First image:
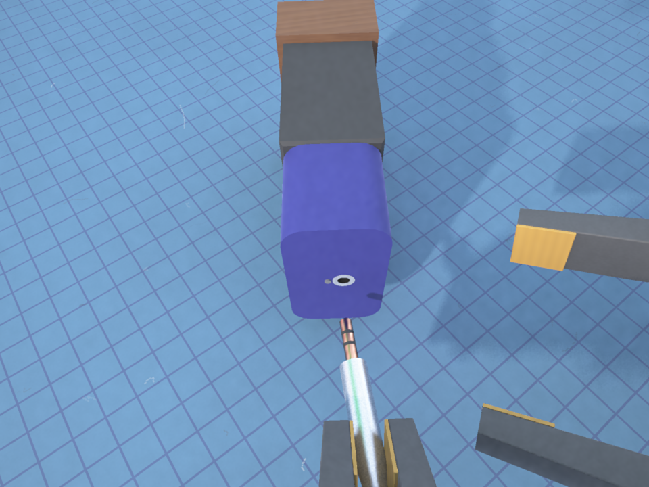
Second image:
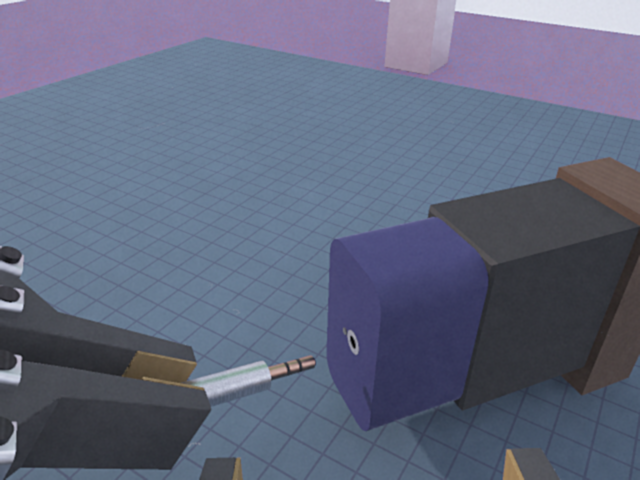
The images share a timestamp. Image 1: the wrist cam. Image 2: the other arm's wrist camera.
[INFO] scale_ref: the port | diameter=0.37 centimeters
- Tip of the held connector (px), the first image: [345, 319]
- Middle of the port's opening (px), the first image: [343, 280]
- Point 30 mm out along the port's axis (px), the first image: [349, 382]
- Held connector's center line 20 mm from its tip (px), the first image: [357, 386]
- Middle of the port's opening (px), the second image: [353, 342]
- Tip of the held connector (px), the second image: [313, 361]
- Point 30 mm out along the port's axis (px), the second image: [244, 373]
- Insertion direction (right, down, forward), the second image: [0.92, -0.20, 0.33]
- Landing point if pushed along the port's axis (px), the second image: [352, 349]
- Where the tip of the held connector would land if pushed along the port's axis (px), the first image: [343, 285]

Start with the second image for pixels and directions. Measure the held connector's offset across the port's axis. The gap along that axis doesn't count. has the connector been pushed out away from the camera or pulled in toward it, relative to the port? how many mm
pushed out away from the camera, 2.2 mm

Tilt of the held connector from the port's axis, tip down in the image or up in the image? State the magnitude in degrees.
1 degree down

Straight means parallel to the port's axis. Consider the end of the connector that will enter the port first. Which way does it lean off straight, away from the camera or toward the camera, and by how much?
Away from the camera, 9°

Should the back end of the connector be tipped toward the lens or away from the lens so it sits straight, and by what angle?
Away from the lens, 9°

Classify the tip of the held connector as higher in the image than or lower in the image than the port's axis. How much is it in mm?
1.9 mm lower

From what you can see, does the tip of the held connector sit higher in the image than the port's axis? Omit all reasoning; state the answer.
No

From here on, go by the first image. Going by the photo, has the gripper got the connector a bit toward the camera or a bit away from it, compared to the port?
A bit away from the camera, 2.9 mm.

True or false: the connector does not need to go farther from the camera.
True

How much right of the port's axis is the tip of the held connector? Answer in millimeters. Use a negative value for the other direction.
-0.2
